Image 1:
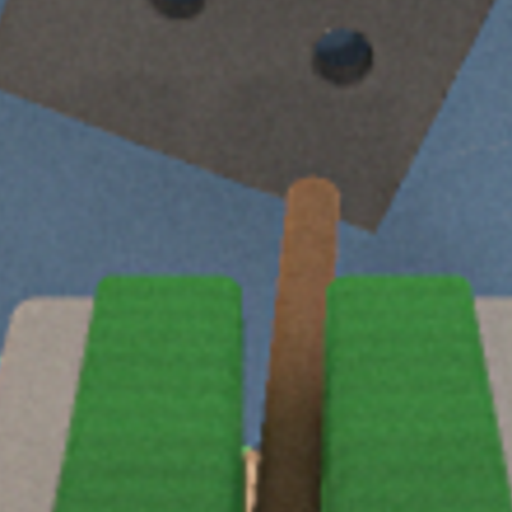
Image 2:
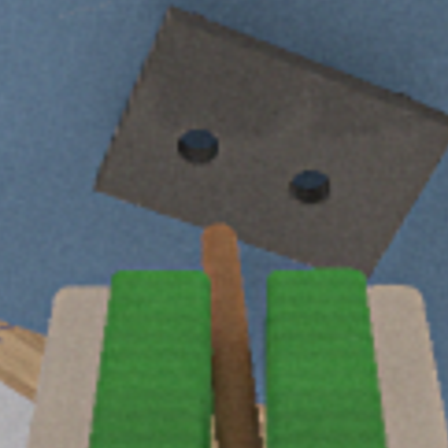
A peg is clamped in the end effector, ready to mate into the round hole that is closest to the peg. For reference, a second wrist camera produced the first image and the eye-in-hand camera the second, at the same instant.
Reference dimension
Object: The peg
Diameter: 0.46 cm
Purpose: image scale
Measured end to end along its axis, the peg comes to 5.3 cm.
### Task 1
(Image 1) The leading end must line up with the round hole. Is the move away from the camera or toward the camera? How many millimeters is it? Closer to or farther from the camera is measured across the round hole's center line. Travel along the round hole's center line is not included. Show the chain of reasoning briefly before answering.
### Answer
Image 1: leading end at (313, 197), round hole at (343, 58)
Image 2: leading end at (218, 238), round hole at (198, 148)
Let g be the gap along the axis, d the offset away from image 1's camera, and s the offset to the right in image 1
s ≈ -3.6 mm
In image 1 it looks 11.6 mm out along the axis: 0.4 g + 0.92 d + 0.03 s = 11.6
In image 2 it looks 11.2 mm out along the axis: 0.52 g - 0.85 d + 0.12 s = 11.2
Solving: g = 25.2 mm, d = 1.8 mm
Final answer: toward, 1.8 mm
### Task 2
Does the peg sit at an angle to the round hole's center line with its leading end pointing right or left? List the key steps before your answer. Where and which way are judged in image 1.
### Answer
Leading end at (313, 197)
30 mm back along its center line: (292, 439)
If it were straight, that would be at (321, 406)
The difference has a component of 31.2 px left
At about 14.35 px/mm, that's 31.2 / 14.35 = 2.2 mm
Its tail end leans asin(2.2 / 30) = 4° that way, so its leading end points right
Final answer: right
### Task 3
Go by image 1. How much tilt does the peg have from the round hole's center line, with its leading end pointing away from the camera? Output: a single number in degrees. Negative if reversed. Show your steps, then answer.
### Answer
If it were straight, the peg would be seen about 29° from end-on
It's seen about 35° from end-on
Its tail end leans 35 - 29 = 6° away from the camera, so its leading end points toward the camera
Final answer: -6
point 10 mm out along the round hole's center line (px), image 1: (347, 101)
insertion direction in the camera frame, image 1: [0.00, -0.37, 0.93]
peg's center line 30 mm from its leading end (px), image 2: (232, 380)
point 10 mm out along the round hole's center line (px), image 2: (195, 185)
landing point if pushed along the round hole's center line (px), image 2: (221, 136)
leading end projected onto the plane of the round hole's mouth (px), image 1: (309, 76)
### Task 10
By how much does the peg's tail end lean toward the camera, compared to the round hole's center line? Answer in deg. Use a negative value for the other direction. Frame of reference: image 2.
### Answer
6
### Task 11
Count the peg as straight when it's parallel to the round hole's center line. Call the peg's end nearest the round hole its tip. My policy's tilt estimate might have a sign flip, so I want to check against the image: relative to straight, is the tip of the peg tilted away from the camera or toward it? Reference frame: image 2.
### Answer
The tip is tilted away from the camera.
